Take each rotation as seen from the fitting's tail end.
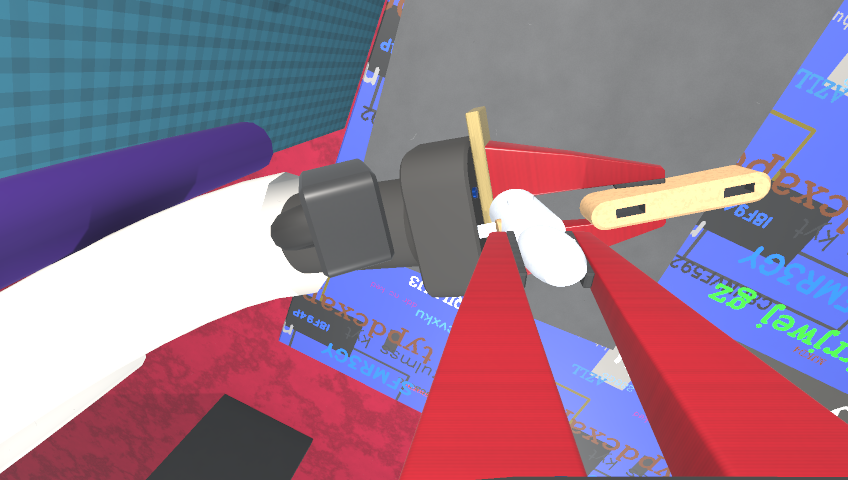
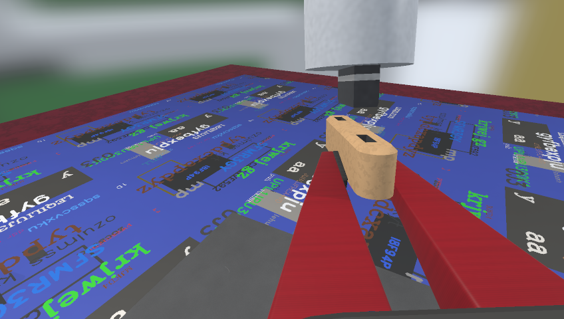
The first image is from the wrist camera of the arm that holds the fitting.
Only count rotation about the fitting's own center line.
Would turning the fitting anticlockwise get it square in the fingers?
No

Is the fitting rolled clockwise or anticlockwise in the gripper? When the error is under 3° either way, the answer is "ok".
Anticlockwise
